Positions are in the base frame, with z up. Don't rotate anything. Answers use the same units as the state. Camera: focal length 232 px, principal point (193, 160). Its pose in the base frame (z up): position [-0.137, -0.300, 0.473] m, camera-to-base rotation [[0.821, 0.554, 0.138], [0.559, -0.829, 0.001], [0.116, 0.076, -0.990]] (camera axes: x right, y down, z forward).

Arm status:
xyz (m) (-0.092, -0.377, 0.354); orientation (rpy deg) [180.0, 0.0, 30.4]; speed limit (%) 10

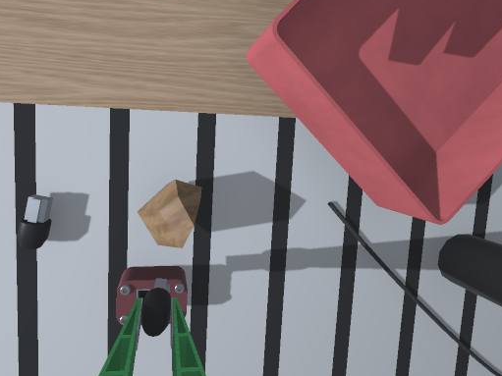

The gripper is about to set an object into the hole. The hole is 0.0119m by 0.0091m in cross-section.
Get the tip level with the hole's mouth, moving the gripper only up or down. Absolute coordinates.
(-0.092, -0.377, 0.346)
